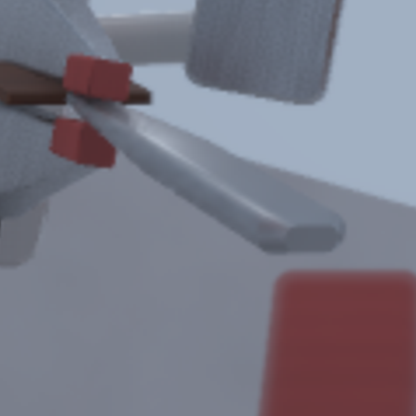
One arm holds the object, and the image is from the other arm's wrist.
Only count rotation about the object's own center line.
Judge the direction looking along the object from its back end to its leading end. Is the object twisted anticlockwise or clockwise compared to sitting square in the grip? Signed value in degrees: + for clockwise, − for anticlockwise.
10

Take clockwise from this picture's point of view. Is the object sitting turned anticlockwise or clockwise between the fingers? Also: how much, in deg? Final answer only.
10° anticlockwise

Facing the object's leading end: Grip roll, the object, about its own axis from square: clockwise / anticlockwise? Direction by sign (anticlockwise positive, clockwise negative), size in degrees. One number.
10
